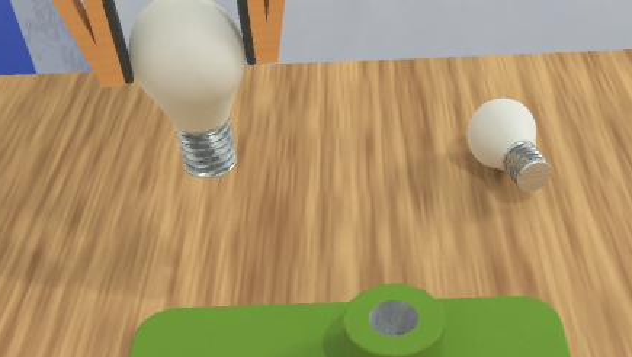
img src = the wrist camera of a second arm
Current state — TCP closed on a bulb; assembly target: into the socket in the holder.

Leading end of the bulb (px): x=211, y=164
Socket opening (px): x=393, y=317
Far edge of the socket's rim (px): x=390, y=300
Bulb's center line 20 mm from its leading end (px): x=193, y=82
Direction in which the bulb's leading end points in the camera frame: [0.03, 0.67, 0.74]
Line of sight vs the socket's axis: 45°
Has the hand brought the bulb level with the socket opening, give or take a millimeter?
No
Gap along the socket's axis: 41 mm
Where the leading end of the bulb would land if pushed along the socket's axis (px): x=239, y=297
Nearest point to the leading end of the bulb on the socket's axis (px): x=392, y=182
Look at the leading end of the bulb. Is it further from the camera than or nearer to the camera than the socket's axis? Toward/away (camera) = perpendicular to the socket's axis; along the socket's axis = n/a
Further
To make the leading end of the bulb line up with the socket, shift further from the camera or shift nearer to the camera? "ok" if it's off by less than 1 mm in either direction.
Nearer
